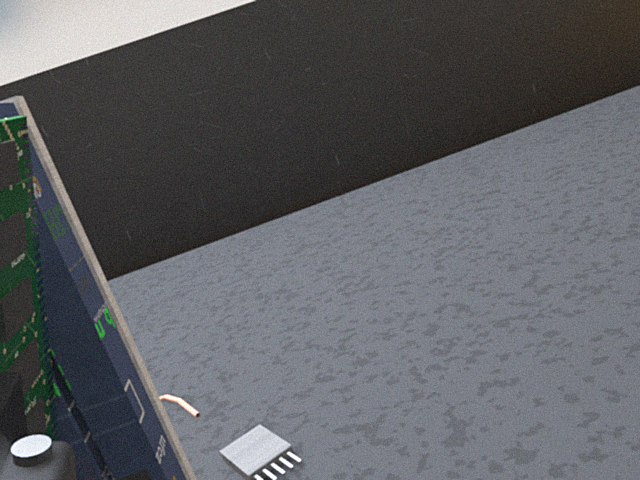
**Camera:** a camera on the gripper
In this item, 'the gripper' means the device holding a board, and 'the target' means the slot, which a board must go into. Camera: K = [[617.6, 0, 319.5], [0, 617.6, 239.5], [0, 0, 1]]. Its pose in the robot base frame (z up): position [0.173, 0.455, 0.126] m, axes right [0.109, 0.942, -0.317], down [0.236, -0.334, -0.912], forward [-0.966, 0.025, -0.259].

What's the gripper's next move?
Roll the board 20° counterclockwise, as seen from its rear end. Move the board 1.3 mm left and 7.6 mm down in the image. Then guide it straight in.
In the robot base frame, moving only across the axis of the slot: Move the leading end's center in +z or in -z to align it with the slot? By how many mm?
-z, 6.8 mm
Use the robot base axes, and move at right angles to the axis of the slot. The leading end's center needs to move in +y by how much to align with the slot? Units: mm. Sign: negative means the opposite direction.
-3.7
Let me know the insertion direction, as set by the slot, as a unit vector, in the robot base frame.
[-1.00, 0.00, 0.00]
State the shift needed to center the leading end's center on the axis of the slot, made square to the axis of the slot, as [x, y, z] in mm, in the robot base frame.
[0.0, -3.7, -6.8]
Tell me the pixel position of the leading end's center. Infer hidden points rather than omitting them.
(44, 324)
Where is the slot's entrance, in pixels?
(44, 352)
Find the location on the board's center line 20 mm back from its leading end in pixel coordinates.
(10, 364)
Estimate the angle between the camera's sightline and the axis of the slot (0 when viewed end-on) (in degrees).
29°
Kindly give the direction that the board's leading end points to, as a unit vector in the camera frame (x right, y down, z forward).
[-0.10, -0.27, 0.96]
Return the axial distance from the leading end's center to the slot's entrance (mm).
1.7 mm
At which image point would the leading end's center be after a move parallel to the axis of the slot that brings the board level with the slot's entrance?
(46, 321)
